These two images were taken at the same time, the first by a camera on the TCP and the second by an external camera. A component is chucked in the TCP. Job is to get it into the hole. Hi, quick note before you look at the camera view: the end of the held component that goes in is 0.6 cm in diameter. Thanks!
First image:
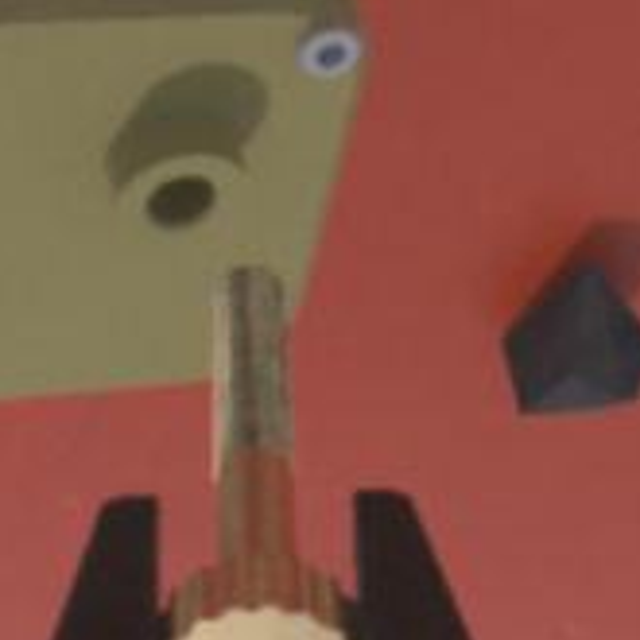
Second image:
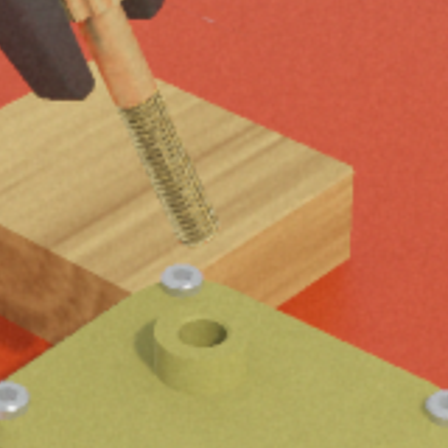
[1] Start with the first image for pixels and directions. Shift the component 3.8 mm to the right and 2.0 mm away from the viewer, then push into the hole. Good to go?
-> Not yet. That move goes the wrong way. Tilt the component's back end 8.6° to the right and 19.3° away from the viewer, pivoting on its tip. Move the component 3.8 mm to the left and 2.0 mm away from the viewer. Then slide it straight in.

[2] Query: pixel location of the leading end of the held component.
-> (250, 290)

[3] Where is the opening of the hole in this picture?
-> (183, 203)

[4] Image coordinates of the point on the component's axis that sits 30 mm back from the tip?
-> (257, 549)

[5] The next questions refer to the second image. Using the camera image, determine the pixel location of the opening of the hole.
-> (202, 330)

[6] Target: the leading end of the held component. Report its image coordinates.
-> (199, 233)

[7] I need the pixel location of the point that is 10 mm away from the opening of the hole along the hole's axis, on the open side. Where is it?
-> (203, 267)

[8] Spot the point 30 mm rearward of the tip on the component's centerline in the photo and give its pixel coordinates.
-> (113, 45)

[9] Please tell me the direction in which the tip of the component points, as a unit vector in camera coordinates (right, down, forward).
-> [0.33, 0.79, 0.52]

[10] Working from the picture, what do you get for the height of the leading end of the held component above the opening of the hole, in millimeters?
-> 12.3 mm

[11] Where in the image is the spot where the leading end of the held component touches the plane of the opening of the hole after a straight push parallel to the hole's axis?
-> (198, 311)

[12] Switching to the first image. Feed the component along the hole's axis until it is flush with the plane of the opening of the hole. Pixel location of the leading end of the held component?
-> (220, 178)
